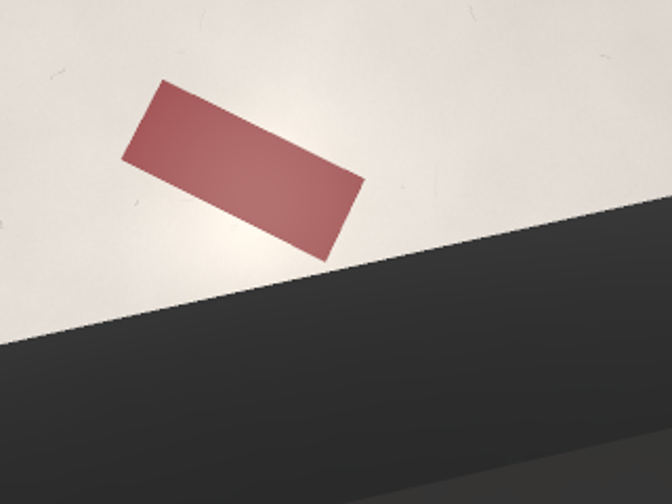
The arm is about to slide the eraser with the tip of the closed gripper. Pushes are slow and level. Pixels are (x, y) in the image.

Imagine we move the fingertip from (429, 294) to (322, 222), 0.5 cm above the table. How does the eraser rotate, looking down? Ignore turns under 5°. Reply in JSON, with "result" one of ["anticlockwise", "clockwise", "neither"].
{"result": "neither"}
